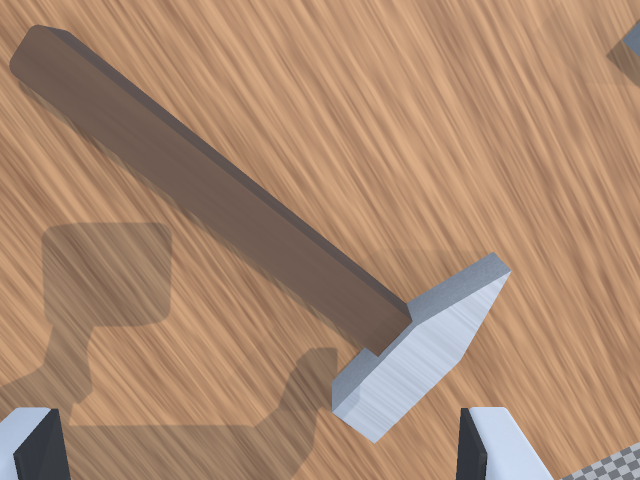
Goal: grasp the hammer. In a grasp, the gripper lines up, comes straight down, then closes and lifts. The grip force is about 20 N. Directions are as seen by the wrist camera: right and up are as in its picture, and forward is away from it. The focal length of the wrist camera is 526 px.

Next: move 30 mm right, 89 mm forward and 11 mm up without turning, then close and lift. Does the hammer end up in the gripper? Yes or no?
Yes

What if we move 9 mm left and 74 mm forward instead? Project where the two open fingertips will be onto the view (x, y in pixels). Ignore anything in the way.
[136, 367] and [380, 366]

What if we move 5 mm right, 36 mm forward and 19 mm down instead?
[139, 459] and [442, 459]

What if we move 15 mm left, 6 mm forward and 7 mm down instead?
[17, 464] and [389, 464]

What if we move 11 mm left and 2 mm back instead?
[11, 448] and [410, 448]

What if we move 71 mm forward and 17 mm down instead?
[159, 415] and [406, 415]

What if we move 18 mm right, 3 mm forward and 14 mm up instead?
[146, 381] and [531, 380]
